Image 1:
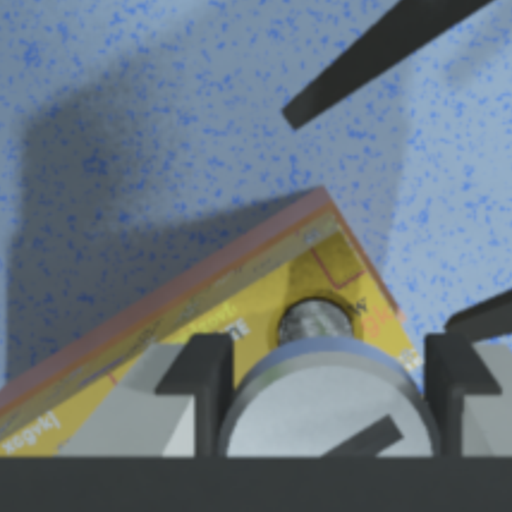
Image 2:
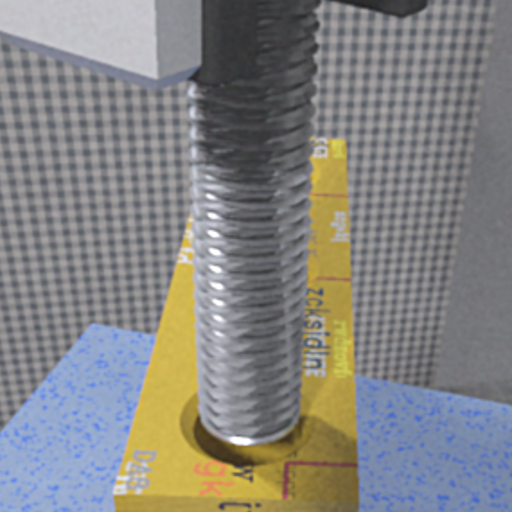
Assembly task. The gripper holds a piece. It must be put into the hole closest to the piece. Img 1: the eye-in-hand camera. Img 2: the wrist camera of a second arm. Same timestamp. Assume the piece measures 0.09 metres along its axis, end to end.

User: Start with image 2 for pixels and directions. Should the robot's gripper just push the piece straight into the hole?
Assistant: Yes. It's lined up and straight, so slide it straight in.
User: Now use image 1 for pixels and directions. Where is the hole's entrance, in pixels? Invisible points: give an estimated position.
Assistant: (315, 336)
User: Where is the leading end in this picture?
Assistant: (315, 335)
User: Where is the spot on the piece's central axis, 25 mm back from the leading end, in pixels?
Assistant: (318, 360)
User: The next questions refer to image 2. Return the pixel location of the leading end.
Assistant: (250, 413)
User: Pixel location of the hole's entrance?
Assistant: (248, 418)
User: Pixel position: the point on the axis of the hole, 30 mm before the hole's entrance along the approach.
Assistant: (248, 253)
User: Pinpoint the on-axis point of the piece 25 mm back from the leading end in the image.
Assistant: (250, 278)
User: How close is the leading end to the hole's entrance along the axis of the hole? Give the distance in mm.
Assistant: 1.2 mm
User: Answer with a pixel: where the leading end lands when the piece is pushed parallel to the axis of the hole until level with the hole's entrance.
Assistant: (250, 419)
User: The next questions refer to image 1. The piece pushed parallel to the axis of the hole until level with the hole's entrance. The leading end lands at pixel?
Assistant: (315, 334)
